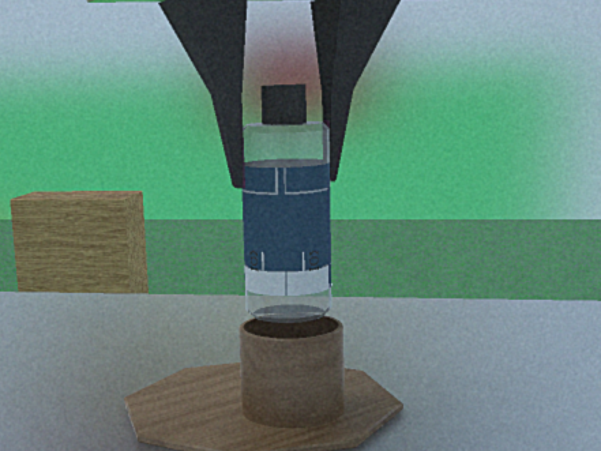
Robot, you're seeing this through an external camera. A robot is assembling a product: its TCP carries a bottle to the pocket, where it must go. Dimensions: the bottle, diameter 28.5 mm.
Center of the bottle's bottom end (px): [288, 313]
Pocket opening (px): [291, 325]
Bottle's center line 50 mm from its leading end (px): [285, 162]
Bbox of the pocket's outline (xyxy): [243, 313, 338, 338]
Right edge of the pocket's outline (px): [338, 324]
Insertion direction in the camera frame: [0.03, 0.97, 0.23]
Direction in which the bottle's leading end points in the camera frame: [0.03, 0.97, 0.23]
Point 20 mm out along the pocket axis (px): [289, 266]
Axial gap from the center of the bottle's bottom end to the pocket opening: 3.8 mm
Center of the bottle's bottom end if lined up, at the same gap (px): [290, 314]
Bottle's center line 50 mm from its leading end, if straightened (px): [285, 162]
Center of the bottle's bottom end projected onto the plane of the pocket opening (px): [289, 324]
